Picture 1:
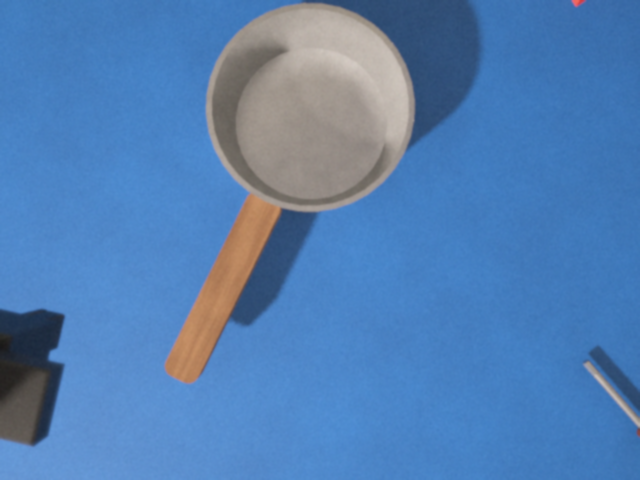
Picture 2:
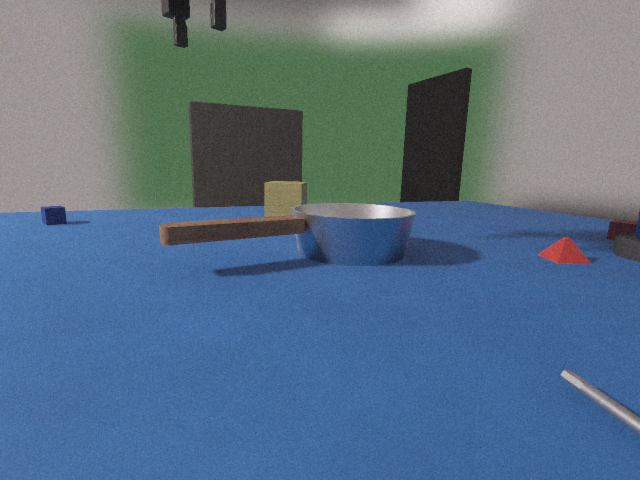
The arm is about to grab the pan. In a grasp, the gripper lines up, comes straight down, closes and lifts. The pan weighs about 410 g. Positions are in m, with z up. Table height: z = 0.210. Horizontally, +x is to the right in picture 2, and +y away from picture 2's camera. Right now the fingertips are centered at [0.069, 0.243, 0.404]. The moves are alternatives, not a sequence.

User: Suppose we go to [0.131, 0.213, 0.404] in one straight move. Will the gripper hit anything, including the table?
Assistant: No

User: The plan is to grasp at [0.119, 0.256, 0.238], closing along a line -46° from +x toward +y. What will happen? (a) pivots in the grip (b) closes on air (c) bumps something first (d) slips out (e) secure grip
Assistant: c

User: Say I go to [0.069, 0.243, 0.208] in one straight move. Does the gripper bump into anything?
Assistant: Yes

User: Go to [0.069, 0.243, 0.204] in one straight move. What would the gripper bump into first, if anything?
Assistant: The pan
